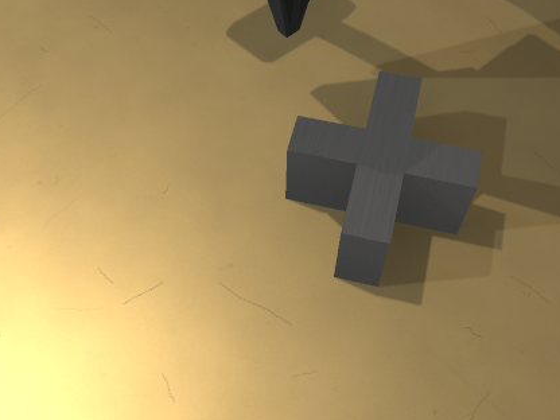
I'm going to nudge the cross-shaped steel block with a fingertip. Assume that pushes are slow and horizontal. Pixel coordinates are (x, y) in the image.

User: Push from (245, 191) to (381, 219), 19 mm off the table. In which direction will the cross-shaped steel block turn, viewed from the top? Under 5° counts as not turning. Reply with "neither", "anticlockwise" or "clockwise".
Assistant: anticlockwise
